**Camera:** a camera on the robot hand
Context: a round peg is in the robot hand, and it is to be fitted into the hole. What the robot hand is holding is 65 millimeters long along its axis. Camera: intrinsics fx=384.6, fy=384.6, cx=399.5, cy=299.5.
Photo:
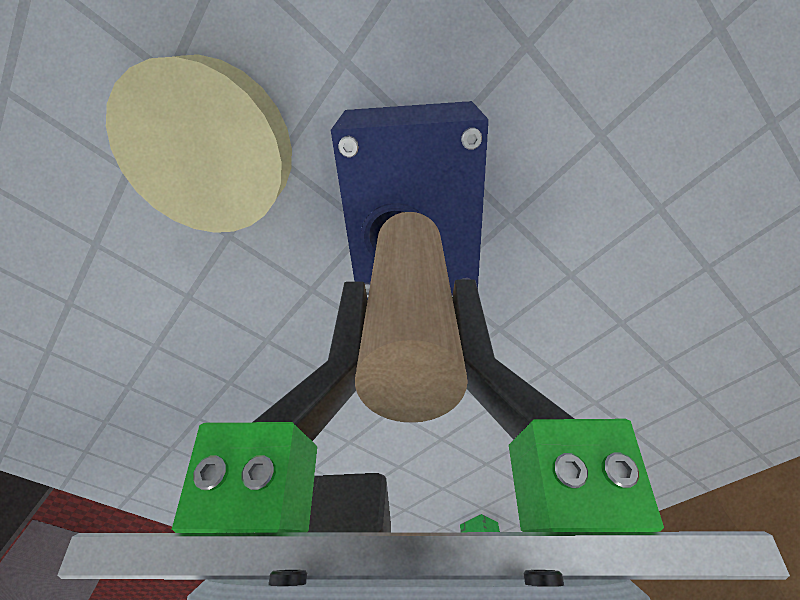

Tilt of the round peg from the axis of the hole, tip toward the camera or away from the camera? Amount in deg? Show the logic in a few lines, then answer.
If it were straight, the round peg would be seen about 27° from end-on
It's seen about 24° from end-on
Its tail end leans 27 - 24 = 3° toward the camera, so its tip points away from the camera
So: Away, 3°

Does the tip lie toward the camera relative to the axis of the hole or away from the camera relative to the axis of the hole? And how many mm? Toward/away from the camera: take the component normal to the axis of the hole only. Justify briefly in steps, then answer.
Tip at x=409, y=242, hole at x=395, y=238
Gap along the axis ≈ 22.4 mm
Pushed straight in, it lands at x=408, y=215
Its miss has a component of 23.0 px toward the camera
Scale that way ≈ 2.4 px/mm
Offset = 23.0 / 2.4 = 9.6 mm
So: Toward, 9.6 mm

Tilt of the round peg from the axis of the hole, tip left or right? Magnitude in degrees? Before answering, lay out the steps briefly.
Tip at x=409, y=242
50 mm back along its center line: x=410, y=334
If it were straight, that would be at x=411, y=344
The difference has a component of 1.2 px left
At about 4.51 px/mm, that's 1.2 / 4.51 = 0.3 mm
Its tail end leans asin(0.3 / 50) = 0° that way
So: 0°

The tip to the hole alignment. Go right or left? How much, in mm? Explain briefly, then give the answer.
Tip at x=409, y=242, hole at x=395, y=238
Gap along the axis ≈ 22.4 mm
Pushed straight in, it lands at x=408, y=215
Its miss has a component of 12.4 px right
Scale that way ≈ 2.6 px/mm
Offset = 12.4 / 2.6 = 4.8 mm
So: Left, 4.8 mm
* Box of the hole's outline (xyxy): [368, 212, 422, 261]
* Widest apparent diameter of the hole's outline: 54 px
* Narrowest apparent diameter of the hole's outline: 49 px
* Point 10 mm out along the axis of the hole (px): x=395, y=250
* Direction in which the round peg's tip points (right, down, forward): [0.02, -0.53, 0.85]
